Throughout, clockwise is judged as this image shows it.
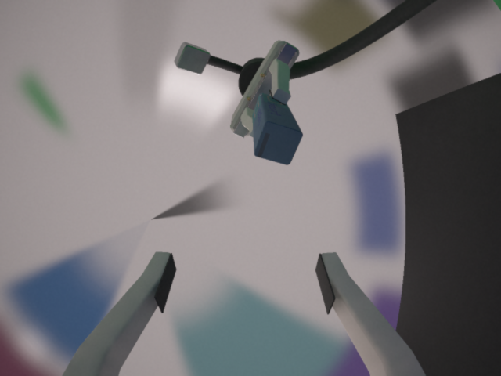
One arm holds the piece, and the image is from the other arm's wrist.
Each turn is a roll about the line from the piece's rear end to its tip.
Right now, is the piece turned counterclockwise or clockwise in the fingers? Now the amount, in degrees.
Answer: counterclockwise, 11°

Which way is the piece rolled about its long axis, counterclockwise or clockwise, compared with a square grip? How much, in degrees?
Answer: counterclockwise, 11°
